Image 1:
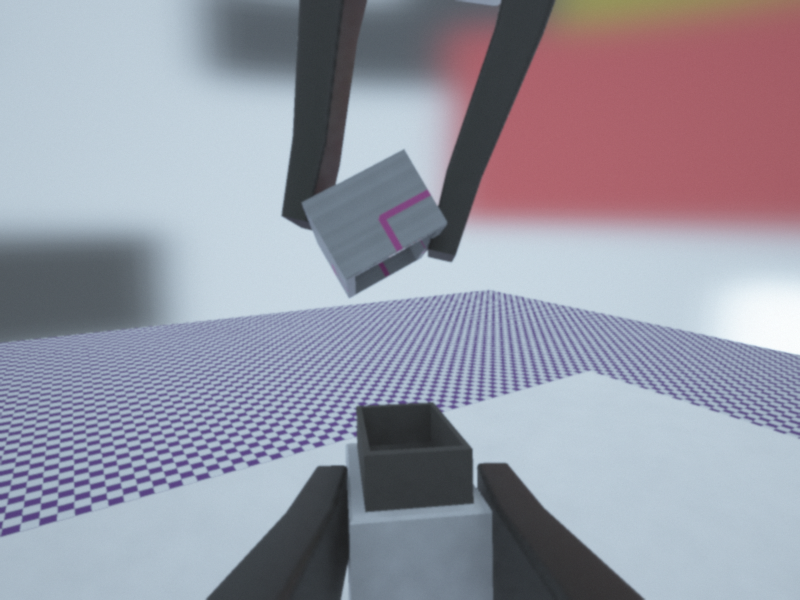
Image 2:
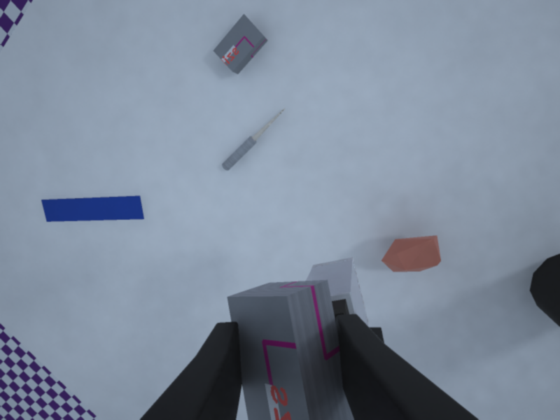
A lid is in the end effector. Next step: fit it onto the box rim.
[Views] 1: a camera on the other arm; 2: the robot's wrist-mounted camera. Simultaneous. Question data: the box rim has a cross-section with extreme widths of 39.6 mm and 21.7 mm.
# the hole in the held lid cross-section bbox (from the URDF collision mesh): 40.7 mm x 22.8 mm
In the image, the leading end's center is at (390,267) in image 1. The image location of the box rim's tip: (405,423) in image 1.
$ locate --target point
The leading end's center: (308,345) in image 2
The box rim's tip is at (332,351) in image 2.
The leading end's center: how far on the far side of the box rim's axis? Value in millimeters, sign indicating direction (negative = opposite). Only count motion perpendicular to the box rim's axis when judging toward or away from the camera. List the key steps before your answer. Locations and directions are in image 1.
Image 1: leading end at (390,267), box rim at (405,423)
Image 2: leading end at (308,345), box rim at (332,351)
Let g be the gap along the axis, d the offset away from image 1's camera, and s the offset to the right in image 1
s ≈ -3.0 mm
In image 1 it looks 42.8 mm out along the axis: 0.96 g + 0.28 d = 42.8
In image 2 it looks -0.4 mm out along the axis: 0.48 g - 0.85 d - 0.22 s = -0.4
Solving: g = 38.0 mm, d = 22.7 mm
Answer: +22.7
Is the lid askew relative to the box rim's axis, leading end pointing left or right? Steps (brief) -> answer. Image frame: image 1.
Leading end at (390,267)
20 mm back along its center line: (355,206)
If it were straight, that would be at (389,195)
The difference has a component of 34.3 px left
At about 3.55 px/mm, that's 34.3 / 3.55 = 9.7 mm
Its tail end leans asin(9.7 / 20) = 29° that way, so its leading end points right
Answer: Right
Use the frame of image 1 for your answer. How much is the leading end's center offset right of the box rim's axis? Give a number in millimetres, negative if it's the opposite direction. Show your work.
Leading end at (390,267), box rim at (405,423)
Gap along the axis ≈ 38.1 mm
Pushed straight on, it lands at (393,401)
Its miss has a component of 11.5 px left
Scale that way ≈ 3.84 px/mm
Offset = 11.5 / 3.84 = 3.0 mm
Answer: -3.0
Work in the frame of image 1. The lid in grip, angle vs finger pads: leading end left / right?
Right
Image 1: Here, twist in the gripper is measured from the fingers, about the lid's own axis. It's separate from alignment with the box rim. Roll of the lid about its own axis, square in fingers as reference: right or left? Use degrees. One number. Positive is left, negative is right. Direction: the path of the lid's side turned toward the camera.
-10
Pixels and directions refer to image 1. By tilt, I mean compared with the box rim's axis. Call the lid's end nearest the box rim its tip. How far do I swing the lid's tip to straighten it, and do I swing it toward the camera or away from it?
4°, away from the camera
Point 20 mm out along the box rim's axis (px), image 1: (403,339)
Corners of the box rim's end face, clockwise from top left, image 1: (356,405), (433,402), (473,448), (364,455)
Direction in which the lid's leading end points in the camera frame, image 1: [0.50, 0.87, -0.04]
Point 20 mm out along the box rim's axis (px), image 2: (328,376)
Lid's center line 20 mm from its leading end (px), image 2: (269,369)
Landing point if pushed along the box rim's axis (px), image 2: (319,305)
